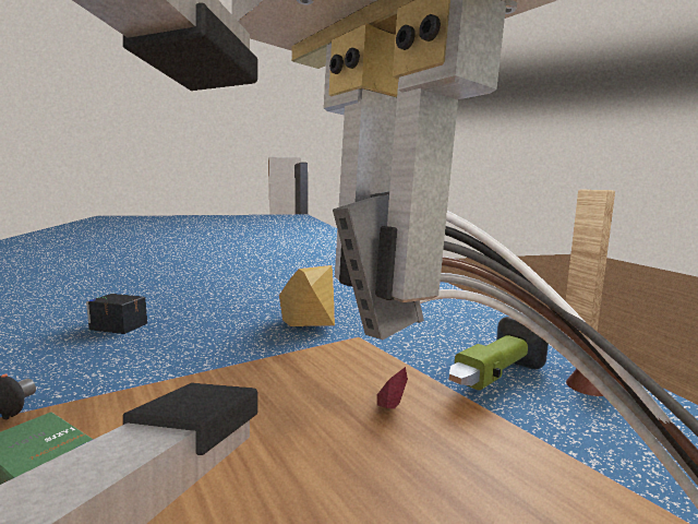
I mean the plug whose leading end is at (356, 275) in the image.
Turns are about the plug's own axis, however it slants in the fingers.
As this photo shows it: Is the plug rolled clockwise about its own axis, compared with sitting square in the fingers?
no

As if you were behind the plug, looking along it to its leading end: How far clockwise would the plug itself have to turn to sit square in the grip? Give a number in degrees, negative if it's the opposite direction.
-8

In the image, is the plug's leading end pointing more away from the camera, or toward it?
toward

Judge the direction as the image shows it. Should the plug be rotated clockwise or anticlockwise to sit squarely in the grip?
clockwise
